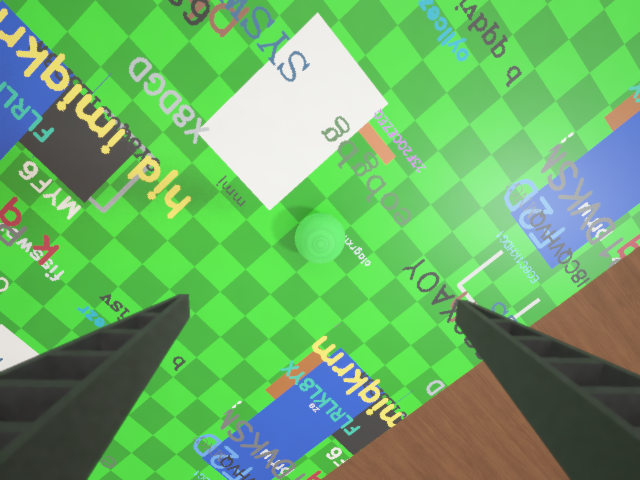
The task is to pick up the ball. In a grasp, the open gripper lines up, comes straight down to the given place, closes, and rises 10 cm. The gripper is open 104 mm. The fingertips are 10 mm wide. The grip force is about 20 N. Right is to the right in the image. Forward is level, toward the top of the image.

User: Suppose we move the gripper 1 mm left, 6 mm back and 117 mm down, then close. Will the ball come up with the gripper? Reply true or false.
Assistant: false

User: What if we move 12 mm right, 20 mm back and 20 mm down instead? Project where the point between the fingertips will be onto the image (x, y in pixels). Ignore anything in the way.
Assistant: (349, 329)

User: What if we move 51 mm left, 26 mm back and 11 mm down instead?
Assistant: (205, 354)

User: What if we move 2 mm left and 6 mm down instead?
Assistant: (318, 301)

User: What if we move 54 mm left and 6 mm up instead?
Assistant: (180, 316)
